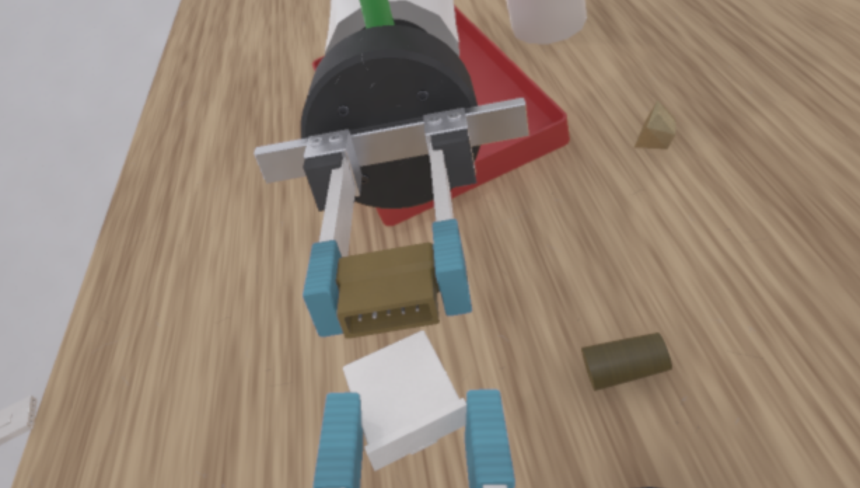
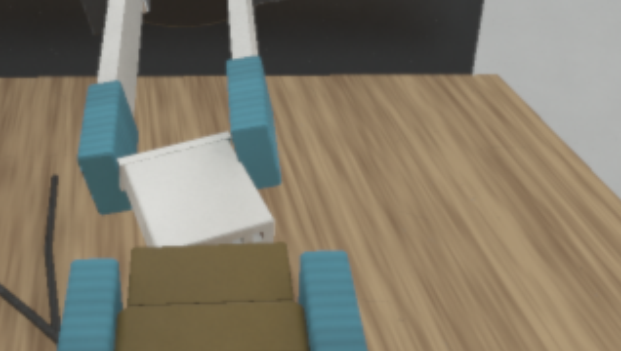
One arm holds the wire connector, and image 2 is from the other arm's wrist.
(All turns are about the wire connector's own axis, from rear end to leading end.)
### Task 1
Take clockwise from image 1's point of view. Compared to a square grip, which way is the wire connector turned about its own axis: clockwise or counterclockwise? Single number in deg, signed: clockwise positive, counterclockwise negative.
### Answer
-12.7

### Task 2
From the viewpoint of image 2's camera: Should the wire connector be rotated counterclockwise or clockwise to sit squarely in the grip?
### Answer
Counterclockwise
